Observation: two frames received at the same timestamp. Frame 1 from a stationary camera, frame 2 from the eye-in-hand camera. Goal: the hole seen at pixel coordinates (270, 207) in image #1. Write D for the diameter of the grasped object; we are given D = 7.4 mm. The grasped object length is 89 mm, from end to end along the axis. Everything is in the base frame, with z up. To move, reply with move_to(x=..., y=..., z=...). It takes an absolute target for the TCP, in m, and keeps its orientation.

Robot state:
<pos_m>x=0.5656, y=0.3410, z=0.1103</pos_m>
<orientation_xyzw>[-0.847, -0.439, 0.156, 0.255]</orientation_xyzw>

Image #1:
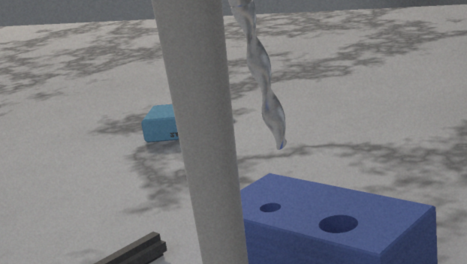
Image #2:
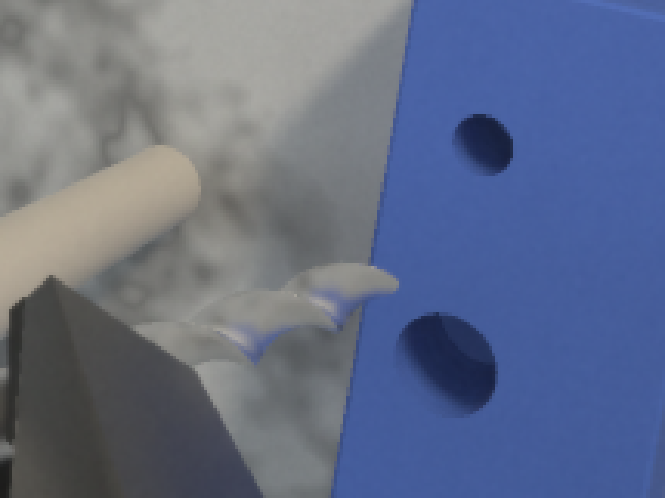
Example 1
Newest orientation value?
[-0.847, -0.439, 0.156, 0.255]
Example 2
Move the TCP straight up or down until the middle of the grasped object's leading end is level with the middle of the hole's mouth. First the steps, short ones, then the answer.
Now at x=0.5656, y=0.3410, z=0.1103
Move by x=0.0000, y=0.0000, z=-0.0276
x: 0.5656 + 0.0000 = 0.5656
y: 0.3410 + 0.0000 = 0.3410
z: 0.1103 - 0.0276 = 0.0827
Answer: move_to(x=0.5656, y=0.3410, z=0.0827)
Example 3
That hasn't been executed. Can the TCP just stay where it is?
move_to(x=0.5656, y=0.3410, z=0.1103)
